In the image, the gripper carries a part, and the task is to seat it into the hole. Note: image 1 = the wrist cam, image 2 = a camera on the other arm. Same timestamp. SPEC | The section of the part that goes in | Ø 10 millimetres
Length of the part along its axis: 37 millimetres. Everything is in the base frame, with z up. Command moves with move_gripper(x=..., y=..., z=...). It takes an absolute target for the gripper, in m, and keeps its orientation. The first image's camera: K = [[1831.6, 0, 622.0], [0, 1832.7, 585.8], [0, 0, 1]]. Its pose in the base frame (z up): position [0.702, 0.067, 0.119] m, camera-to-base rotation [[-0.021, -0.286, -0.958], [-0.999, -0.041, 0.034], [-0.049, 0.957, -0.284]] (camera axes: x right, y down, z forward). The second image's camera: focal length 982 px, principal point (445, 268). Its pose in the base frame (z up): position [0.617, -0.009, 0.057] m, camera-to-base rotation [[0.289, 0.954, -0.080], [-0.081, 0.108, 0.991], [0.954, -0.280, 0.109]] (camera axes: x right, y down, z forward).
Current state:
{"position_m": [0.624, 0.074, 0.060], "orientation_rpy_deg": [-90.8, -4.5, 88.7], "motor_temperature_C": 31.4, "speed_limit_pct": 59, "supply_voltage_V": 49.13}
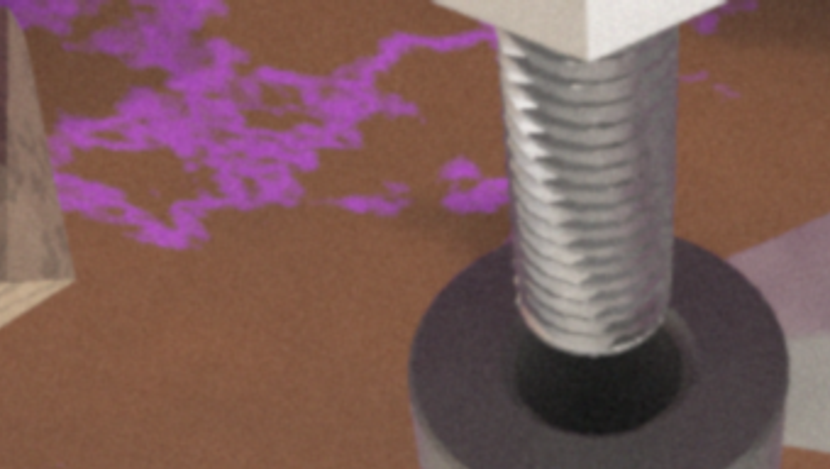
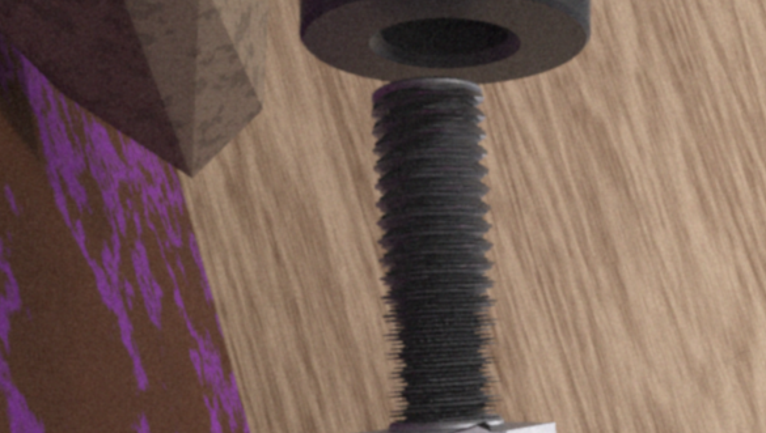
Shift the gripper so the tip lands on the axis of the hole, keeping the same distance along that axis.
move_gripper(x=0.624, y=0.074, z=0.062)
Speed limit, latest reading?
59%
